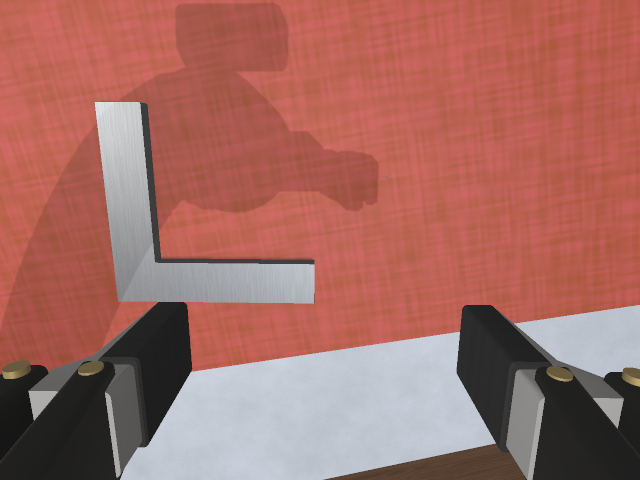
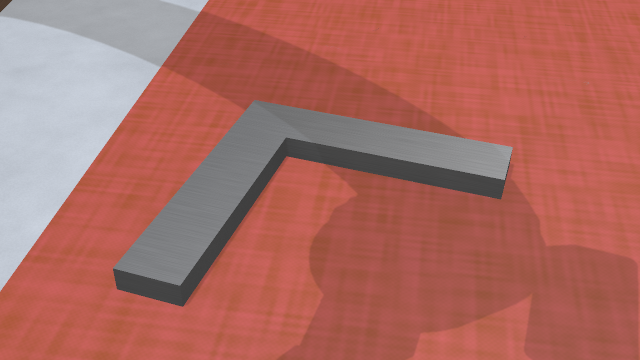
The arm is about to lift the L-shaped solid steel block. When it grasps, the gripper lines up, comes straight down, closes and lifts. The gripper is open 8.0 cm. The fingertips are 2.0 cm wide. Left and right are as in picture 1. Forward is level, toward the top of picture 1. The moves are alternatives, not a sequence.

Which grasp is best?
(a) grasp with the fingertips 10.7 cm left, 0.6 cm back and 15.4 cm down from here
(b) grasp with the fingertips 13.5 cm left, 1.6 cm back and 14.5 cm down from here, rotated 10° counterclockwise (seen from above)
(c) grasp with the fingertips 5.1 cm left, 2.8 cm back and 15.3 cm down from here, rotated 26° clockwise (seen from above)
(a)

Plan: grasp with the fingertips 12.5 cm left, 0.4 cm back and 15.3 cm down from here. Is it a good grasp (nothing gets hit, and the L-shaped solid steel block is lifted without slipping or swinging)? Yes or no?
Yes
